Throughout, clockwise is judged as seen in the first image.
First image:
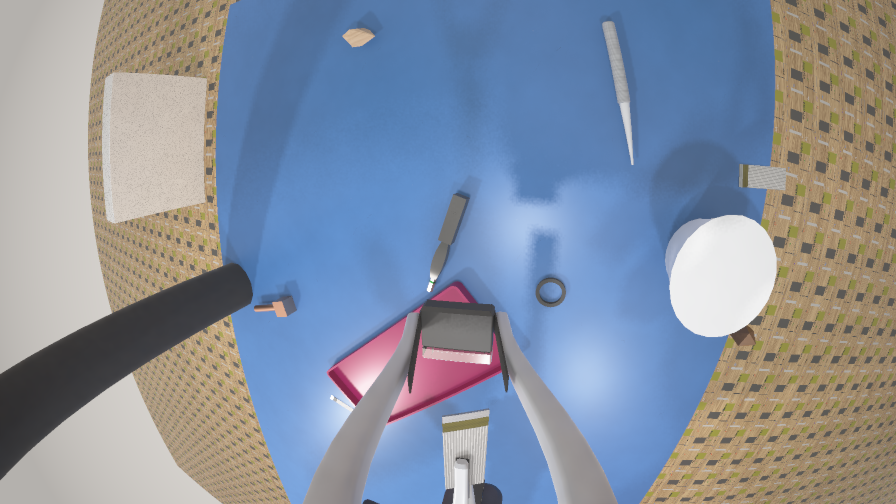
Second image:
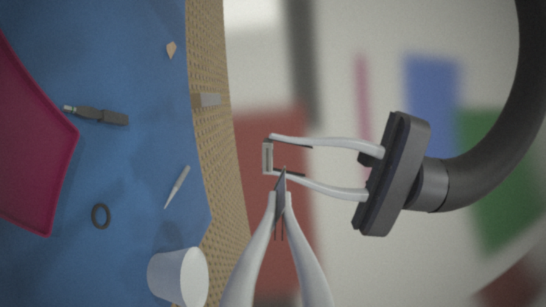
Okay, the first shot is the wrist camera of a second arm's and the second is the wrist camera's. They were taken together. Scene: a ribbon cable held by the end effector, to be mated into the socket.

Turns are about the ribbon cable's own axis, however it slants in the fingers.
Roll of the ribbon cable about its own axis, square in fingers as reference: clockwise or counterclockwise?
Counterclockwise
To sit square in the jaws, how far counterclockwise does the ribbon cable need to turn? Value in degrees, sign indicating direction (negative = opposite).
-23
